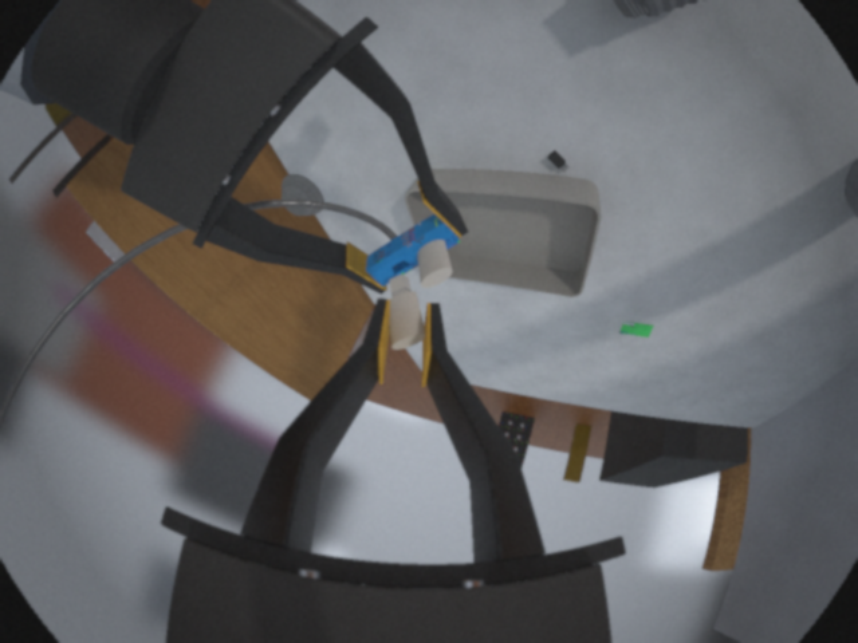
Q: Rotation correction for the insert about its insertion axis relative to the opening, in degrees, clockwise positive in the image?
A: -9
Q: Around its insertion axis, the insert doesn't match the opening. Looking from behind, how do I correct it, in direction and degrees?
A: Counter-clockwise by 9°
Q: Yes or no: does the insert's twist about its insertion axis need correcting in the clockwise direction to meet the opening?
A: No
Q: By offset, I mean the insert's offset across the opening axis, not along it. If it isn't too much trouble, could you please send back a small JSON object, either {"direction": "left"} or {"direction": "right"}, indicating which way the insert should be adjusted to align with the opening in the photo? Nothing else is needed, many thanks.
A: {"direction": "right"}
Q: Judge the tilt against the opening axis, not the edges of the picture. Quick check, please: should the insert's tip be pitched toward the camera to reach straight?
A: No
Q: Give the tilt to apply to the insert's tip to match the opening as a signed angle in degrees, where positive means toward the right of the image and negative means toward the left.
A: +6°
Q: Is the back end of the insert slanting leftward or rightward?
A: It slants rightward.
